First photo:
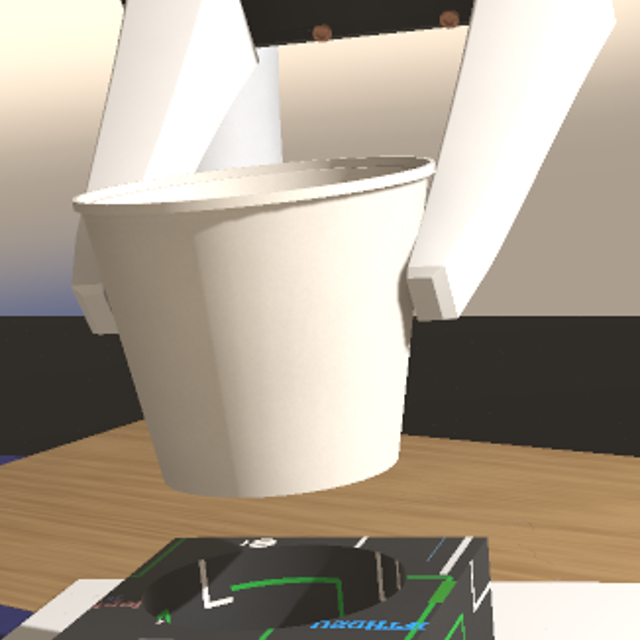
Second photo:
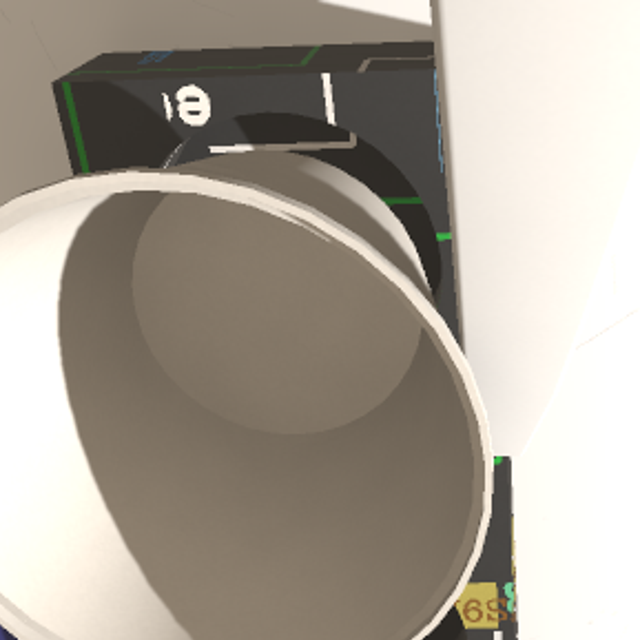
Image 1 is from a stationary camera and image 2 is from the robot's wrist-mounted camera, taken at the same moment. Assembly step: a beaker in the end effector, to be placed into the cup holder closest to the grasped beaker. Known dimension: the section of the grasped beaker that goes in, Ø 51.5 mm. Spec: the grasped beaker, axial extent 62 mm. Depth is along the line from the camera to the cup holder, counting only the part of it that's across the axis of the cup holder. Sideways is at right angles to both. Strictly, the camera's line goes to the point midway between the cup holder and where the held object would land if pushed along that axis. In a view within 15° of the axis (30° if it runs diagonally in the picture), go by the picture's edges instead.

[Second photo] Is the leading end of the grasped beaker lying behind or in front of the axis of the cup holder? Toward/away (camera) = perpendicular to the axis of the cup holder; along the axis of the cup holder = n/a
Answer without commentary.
In front
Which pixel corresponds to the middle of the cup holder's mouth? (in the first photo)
(273, 584)
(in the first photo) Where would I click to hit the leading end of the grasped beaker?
(280, 466)
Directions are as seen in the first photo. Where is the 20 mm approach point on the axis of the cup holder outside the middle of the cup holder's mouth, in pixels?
(264, 498)
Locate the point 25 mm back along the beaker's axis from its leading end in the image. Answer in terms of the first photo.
(269, 353)
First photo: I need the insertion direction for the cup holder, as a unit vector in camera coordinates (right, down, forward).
[0.11, 0.95, 0.29]
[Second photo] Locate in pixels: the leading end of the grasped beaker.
(279, 303)
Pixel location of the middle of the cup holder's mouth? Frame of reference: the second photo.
(289, 271)
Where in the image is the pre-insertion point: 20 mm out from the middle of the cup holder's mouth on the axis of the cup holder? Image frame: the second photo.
(270, 309)
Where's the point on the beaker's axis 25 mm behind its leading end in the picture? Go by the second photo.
(250, 360)
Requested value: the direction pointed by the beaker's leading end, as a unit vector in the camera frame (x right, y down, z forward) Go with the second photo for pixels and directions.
[0.00, -0.53, 0.85]
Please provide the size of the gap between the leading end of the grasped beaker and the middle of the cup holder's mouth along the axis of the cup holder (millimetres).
26.2
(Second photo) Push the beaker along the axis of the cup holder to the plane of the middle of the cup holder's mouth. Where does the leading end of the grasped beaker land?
(303, 253)
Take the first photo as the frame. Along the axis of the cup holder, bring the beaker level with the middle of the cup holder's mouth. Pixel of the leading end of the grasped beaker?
(291, 580)
